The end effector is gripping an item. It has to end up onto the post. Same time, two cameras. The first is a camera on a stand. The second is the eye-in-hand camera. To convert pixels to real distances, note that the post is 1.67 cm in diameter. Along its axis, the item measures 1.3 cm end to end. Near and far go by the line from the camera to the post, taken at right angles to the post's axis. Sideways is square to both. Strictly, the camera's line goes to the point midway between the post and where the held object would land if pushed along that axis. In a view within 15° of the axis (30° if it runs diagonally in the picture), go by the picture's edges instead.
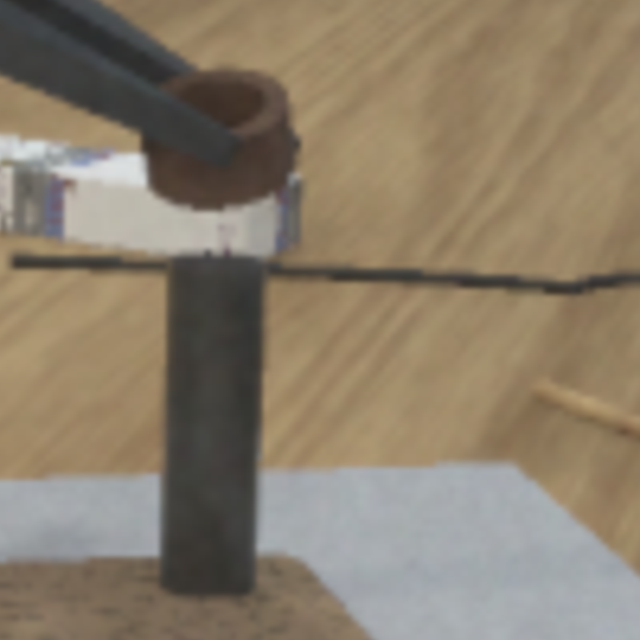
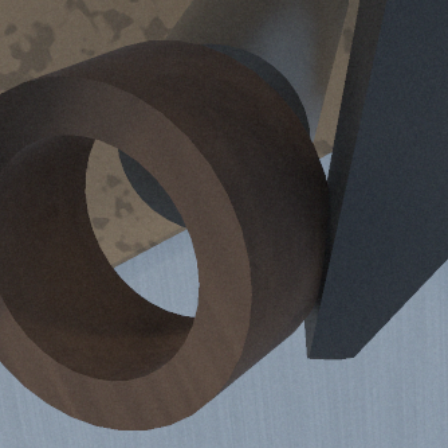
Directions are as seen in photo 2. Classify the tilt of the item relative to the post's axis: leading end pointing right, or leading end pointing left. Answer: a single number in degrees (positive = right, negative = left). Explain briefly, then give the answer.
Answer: Leading end at [181, 208]
10 mm back along its center line: [107, 250]
If it were straight, that would be at [156, 261]
The difference has a component of 49.0 px left
At about 14.53 px/mm, that's 49.0 / 14.53 = 3.4 mm
Its back end leans asin(3.4 / 10) = 20° that way, so its leading end points right
So: 20
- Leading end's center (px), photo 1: [221, 171]
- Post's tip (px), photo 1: [218, 262]
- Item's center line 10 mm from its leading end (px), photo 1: [214, 119]
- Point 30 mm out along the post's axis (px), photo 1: [223, 84]
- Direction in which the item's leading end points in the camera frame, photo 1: [0.07, 0.81, 0.58]
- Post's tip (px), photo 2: [212, 141]
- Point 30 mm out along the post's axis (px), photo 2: [142, 288]
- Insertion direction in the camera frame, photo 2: [0.21, -0.46, 0.86]
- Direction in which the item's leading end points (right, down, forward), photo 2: [0.54, -0.38, 0.75]
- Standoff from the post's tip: 15.4 mm
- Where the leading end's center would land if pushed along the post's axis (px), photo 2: [211, 143]
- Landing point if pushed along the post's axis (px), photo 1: [218, 262]
